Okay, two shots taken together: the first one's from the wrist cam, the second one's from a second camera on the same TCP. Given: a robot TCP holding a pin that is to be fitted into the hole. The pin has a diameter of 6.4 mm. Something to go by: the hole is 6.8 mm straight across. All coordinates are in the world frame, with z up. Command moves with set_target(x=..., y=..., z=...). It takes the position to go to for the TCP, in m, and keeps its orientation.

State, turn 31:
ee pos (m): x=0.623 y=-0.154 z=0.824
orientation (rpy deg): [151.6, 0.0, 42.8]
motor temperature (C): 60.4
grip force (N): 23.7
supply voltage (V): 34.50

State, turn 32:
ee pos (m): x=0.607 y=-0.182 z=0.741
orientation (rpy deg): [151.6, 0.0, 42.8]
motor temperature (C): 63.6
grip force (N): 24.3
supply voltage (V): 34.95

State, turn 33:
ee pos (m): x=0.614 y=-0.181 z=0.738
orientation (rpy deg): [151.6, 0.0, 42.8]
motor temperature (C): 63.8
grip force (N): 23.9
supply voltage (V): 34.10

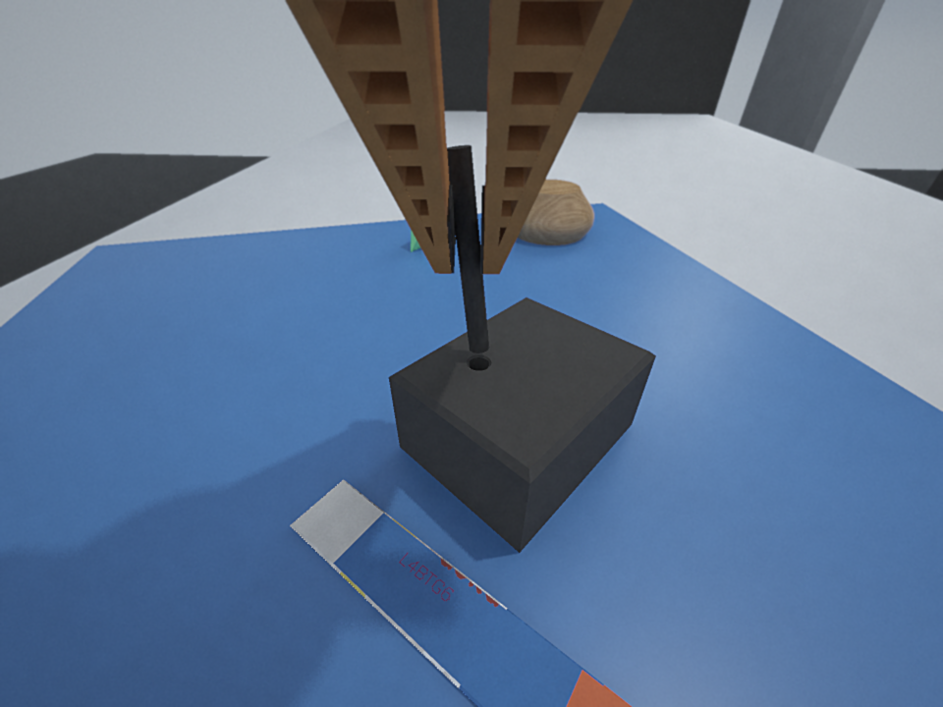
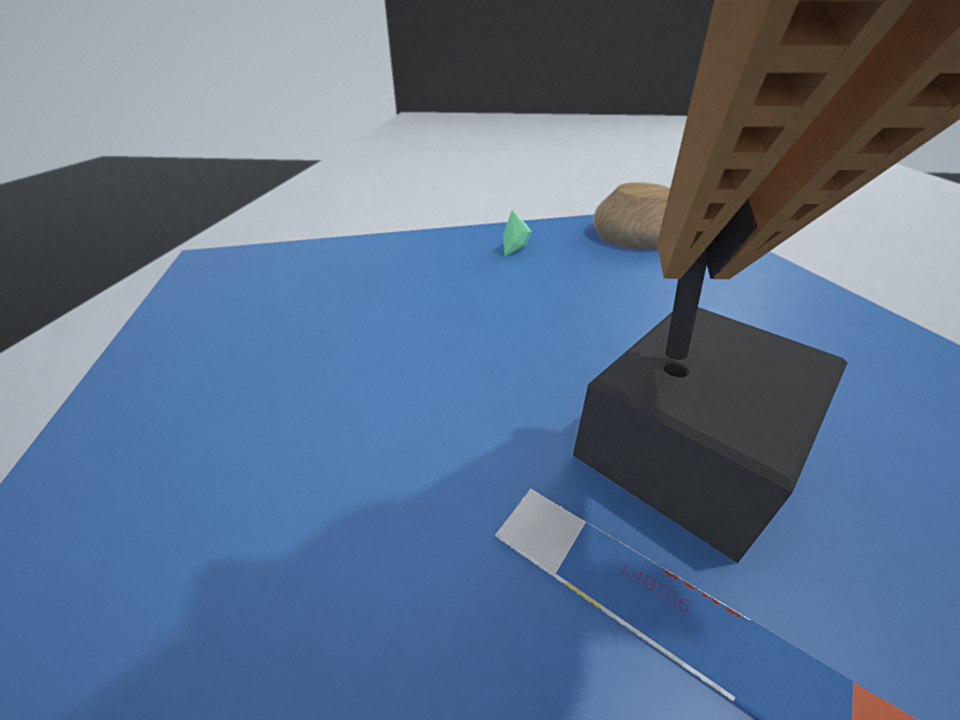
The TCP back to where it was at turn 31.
set_target(x=0.623, y=-0.154, z=0.824)
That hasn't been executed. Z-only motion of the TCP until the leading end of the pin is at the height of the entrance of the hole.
set_target(x=0.614, y=-0.181, z=0.734)
